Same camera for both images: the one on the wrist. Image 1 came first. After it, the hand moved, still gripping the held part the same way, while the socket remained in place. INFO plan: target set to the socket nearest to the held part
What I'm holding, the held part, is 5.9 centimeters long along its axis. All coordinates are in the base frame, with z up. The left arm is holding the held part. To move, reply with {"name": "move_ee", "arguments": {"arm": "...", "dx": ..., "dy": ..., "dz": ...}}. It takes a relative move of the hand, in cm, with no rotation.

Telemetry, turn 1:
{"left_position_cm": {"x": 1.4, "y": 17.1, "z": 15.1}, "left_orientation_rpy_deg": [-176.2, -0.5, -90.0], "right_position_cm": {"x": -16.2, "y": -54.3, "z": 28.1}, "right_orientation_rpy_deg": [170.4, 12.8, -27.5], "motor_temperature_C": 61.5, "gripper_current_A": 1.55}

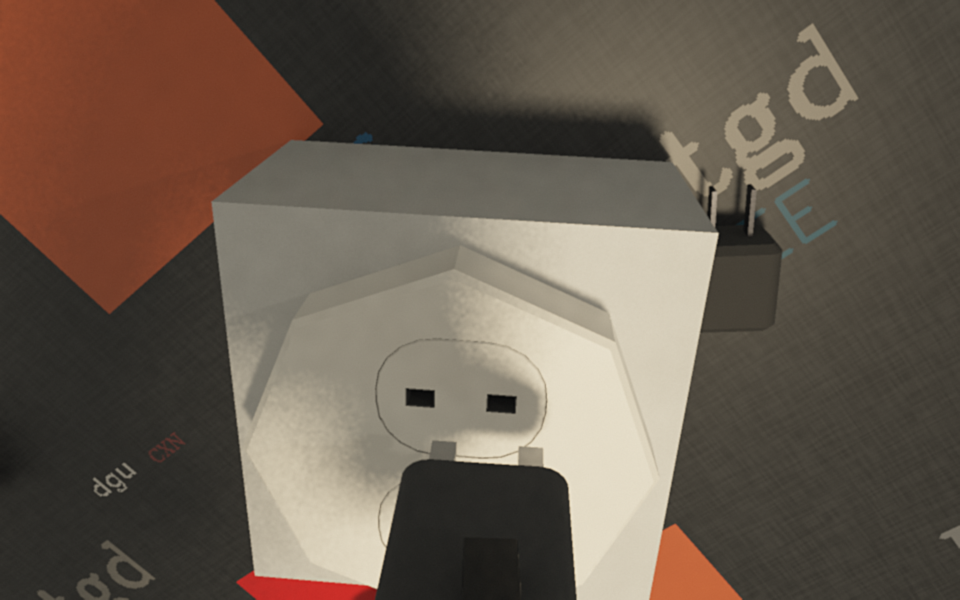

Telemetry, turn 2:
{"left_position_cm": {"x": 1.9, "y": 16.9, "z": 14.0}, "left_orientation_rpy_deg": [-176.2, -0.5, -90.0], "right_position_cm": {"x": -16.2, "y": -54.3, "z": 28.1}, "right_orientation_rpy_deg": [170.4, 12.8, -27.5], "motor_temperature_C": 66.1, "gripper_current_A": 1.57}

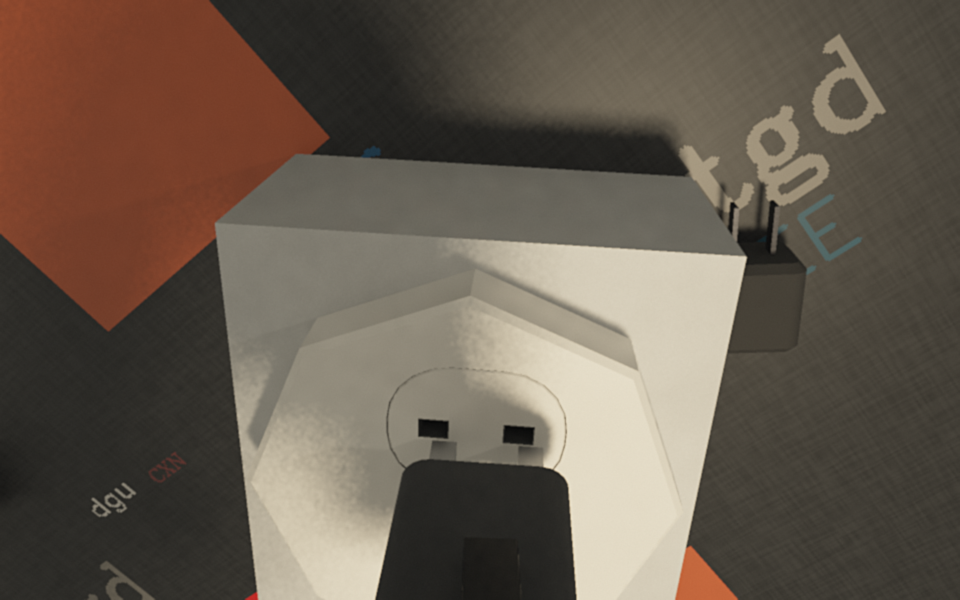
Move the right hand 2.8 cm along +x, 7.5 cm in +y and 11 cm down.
{"name": "move_ee", "arguments": {"arm": "right", "dx": 2.8, "dy": 7.5, "dz": -11.0}}
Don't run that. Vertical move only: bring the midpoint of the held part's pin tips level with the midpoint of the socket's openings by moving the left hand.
{"name": "move_ee", "arguments": {"arm": "left", "dx": 0.0, "dy": 0.0, "dz": -0.2}}
